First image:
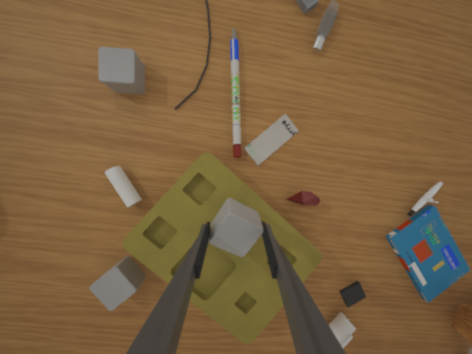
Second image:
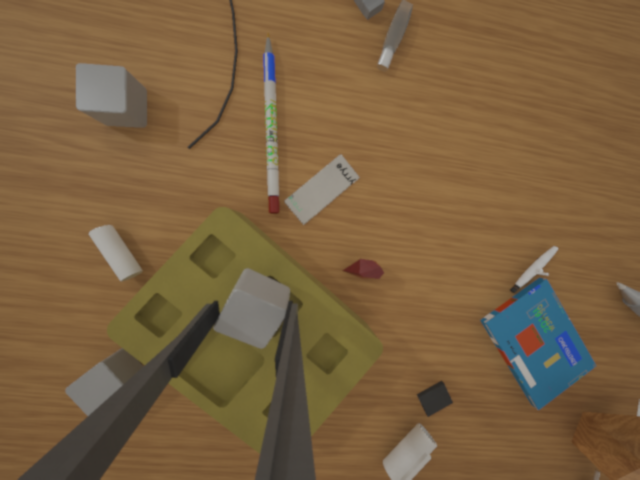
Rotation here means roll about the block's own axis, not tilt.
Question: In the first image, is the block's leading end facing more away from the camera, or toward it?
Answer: Away

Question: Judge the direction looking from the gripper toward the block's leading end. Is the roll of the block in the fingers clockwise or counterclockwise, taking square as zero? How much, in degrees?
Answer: 31 degrees clockwise

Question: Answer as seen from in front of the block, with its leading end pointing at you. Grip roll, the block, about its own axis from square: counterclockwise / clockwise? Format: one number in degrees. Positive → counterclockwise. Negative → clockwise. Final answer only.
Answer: +31

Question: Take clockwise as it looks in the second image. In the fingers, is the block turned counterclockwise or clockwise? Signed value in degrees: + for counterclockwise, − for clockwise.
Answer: -31
